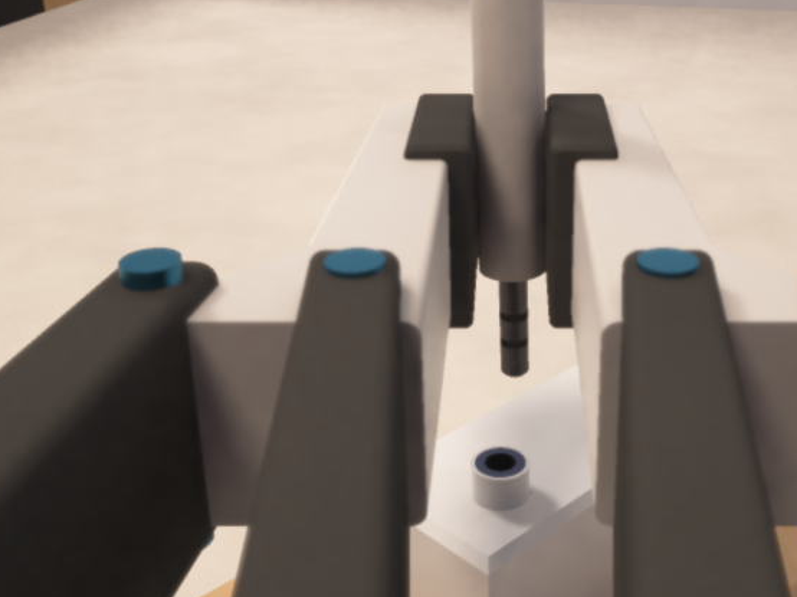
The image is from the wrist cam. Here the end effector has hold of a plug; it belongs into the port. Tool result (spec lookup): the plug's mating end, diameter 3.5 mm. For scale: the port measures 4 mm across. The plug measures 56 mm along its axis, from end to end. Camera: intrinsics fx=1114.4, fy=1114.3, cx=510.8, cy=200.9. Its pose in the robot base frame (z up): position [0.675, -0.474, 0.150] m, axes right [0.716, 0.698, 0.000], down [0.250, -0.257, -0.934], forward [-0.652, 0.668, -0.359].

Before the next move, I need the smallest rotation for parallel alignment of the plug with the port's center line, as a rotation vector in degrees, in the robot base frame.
[0, 1, 0]

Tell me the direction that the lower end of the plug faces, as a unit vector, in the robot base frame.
[0.02, 0.00, -1.00]

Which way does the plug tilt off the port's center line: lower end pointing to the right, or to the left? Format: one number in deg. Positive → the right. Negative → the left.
1

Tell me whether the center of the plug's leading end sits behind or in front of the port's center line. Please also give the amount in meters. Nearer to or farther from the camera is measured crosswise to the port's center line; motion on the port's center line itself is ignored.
behind, 0.002 m

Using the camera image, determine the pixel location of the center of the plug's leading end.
(515, 372)

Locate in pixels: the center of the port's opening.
(500, 462)

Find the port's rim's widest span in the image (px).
32 px

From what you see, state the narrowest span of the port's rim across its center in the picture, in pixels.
18 px

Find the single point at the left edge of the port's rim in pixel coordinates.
(484, 462)

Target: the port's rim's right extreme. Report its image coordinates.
(516, 462)

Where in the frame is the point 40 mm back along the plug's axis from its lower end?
(508, 51)

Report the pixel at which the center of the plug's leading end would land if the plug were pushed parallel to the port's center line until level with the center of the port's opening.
(514, 454)

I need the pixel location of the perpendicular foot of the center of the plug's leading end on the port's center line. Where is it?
(499, 379)
